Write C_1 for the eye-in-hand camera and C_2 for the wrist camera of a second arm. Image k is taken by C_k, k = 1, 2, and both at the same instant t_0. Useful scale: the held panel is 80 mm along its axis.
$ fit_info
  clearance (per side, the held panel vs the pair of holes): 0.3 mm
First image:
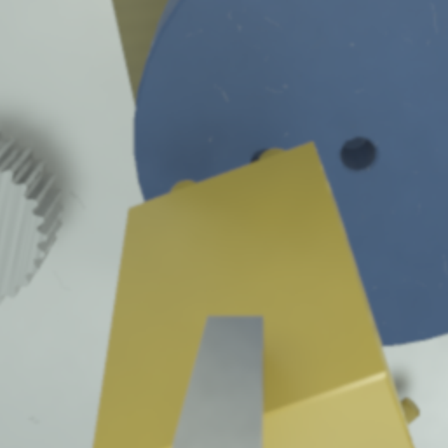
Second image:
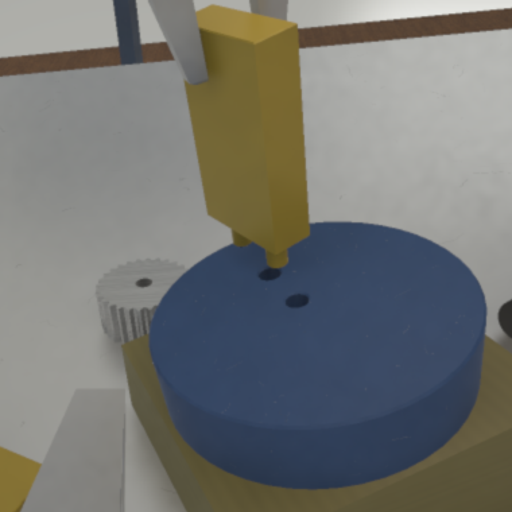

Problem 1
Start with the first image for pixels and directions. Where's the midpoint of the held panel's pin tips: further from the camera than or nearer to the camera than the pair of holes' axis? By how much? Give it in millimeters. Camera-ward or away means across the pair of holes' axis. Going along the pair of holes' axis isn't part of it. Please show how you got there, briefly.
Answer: The first image: tip at (231, 178), pair of holes at (312, 161)
The second image: tip at (259, 252), pair of holes at (282, 285)
Let g be the gap along the axis, d the offset away from the first image's camera, and s the offset to the right in the first image
s ≈ -17.7 mm
In the first image it looks 0.8 mm out along the axis: 0.45 g + 0.89 d + 0.1 s = 0.8
In the second image it looks 13.4 mm out along the axis: 0.81 g - 0.2 d - 0.55 s = 13.4
Solving: g = 4.7 mm, d = 0.5 mm
Answer: Further, 0.5 mm

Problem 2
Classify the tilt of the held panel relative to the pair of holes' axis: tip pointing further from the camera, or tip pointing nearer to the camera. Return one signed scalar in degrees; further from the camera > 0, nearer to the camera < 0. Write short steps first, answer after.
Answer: If it were straight, the held panel would be seen about 28° from end-on
It's seen about 27° from end-on
Its back end leans 28 - 27 = 1° nearer to the camera, so its tip points further from the camera
Answer: 1

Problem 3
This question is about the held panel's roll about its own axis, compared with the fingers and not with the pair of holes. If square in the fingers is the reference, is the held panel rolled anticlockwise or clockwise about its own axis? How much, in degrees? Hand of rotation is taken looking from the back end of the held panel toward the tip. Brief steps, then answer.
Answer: Across its tip, its midline runs from (171, 200) to (291, 157)
Square in the fingers, that would run from (166, 182) to (294, 175)
So it's rolled about 19° anticlockwise
Answer: Anticlockwise, 19°

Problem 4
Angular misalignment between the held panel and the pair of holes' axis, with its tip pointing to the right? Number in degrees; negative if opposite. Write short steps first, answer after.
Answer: Tip at (231, 178)
30 mm back along its center line: (237, 254)
If it were straight, that would be at (228, 256)
The difference has a component of 9.2 px to the right
At about 5.58 px/mm, that's 9.2 / 5.58 = 1.6 mm
Its back end leans asin(1.6 / 30) = 3° that way, so its tip points to the left
Answer: -3

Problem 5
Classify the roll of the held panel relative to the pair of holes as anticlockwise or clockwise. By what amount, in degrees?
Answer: Anticlockwise, 12°

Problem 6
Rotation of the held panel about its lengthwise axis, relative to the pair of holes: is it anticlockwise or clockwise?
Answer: Anticlockwise

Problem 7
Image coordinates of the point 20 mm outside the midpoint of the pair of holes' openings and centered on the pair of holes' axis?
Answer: (320, 206)

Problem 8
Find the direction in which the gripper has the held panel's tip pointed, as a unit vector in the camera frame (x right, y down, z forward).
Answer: [-0.10, -0.42, 0.90]

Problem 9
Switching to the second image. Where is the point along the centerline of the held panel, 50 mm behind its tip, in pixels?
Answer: (244, 122)

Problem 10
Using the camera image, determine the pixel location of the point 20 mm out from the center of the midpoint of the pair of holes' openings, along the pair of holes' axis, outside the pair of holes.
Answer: (276, 237)

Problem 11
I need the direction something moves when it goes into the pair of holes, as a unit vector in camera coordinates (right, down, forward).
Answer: [0.24, 0.74, 0.63]

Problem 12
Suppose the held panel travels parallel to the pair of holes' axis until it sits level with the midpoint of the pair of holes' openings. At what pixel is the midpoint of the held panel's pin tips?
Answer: (261, 262)

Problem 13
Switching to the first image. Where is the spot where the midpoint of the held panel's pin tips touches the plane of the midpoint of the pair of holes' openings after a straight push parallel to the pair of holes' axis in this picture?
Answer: (231, 169)
